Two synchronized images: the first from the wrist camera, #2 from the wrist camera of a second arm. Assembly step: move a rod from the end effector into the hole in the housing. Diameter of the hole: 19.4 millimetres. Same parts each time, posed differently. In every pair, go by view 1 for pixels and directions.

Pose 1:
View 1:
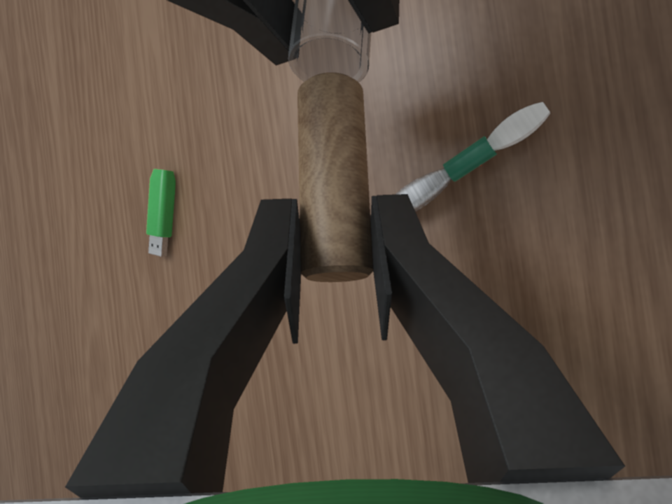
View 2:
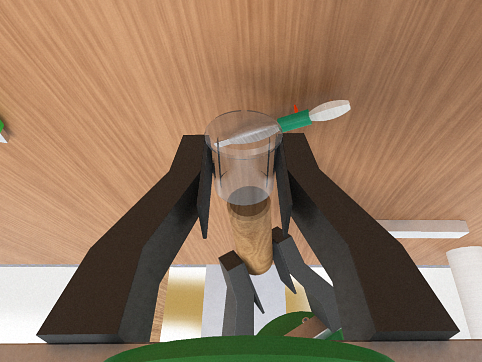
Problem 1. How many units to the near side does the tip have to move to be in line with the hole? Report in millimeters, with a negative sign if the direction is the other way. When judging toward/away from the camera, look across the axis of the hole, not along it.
-1.5
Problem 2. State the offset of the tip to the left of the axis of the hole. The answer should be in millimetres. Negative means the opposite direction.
-1.2
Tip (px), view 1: [330, 90]
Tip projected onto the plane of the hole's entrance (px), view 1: [332, 62]
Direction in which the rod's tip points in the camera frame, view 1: [-0.04, -0.97, 0.22]

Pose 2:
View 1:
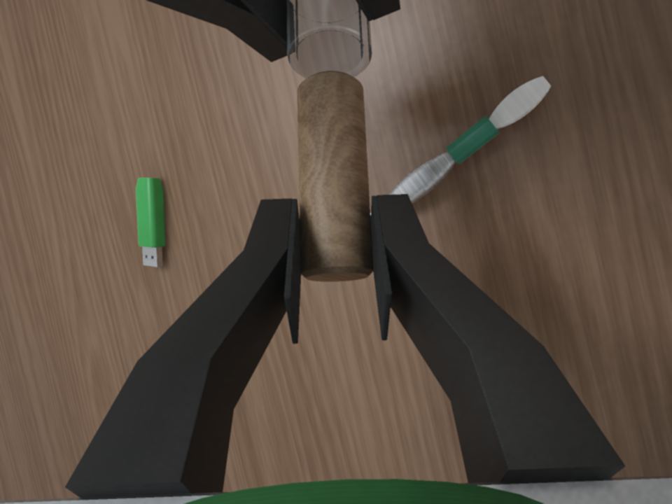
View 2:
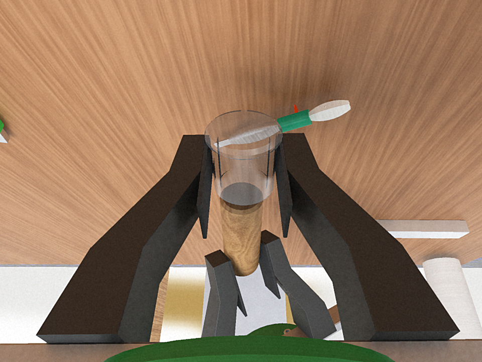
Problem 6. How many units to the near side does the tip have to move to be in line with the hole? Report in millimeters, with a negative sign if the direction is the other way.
1.9
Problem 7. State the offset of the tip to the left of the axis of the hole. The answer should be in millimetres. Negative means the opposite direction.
0.3
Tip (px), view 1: [330, 88]
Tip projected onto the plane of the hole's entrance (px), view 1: [329, 62]
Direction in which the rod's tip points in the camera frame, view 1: [-0.04, -0.98, 0.20]

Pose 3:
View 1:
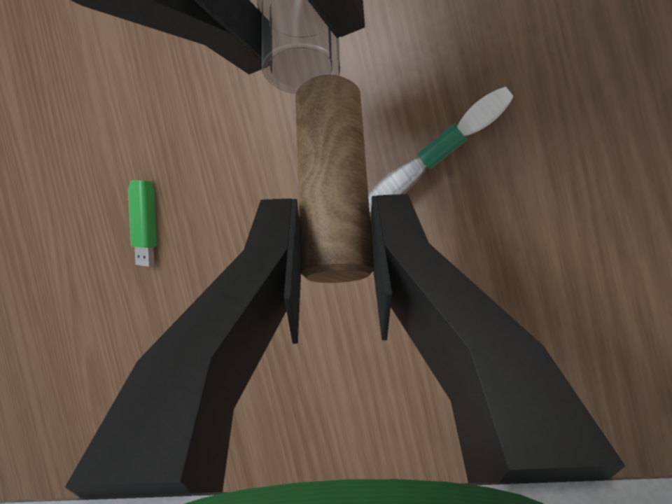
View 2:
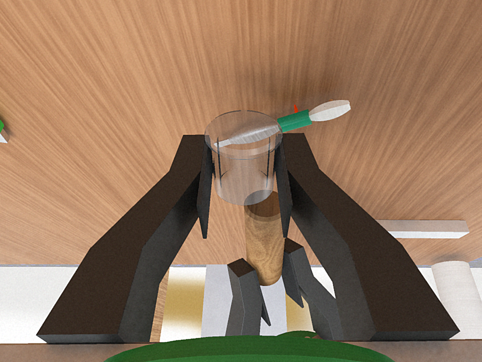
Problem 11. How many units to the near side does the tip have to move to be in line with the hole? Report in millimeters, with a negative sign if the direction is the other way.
-5.1
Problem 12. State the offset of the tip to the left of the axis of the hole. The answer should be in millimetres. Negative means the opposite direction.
-7.8
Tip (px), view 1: [327, 93]
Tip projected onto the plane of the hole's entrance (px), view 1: [326, 60]
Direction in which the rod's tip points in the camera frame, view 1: [-0.05, -0.97, 0.25]
